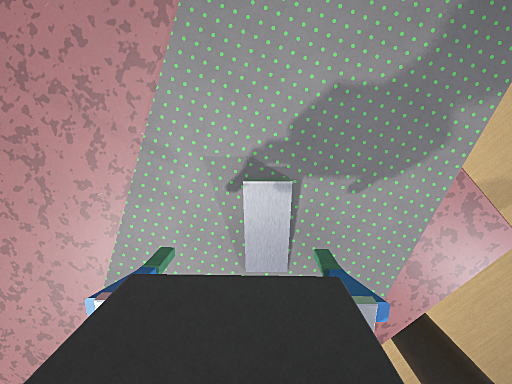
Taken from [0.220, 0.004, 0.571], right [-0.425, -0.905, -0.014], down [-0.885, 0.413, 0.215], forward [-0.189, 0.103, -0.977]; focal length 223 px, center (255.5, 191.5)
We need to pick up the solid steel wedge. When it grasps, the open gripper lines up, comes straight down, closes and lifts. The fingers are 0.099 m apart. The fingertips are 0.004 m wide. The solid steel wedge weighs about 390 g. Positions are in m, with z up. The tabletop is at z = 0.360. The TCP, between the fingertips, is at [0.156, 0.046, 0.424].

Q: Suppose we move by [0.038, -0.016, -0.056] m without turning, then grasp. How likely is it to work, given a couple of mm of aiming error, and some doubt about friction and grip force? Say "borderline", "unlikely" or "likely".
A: unlikely

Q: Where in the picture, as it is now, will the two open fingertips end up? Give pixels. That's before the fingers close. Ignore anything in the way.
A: [192, 181] and [300, 182]

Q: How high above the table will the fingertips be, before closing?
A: 0.008 m

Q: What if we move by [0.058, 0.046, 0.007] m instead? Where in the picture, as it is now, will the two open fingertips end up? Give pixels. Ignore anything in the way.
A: [67, 210] and [216, 211]

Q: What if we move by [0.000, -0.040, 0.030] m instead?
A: [216, 249] and [392, 252]

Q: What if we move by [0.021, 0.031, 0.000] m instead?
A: [122, 244] and [261, 245]

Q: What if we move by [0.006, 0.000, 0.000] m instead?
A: [170, 244] and [310, 246]

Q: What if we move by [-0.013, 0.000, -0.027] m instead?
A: [194, 249] and [311, 250]

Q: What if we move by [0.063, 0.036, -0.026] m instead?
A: [108, 187] and [233, 188]

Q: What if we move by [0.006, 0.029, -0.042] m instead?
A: [161, 236] and [270, 237]
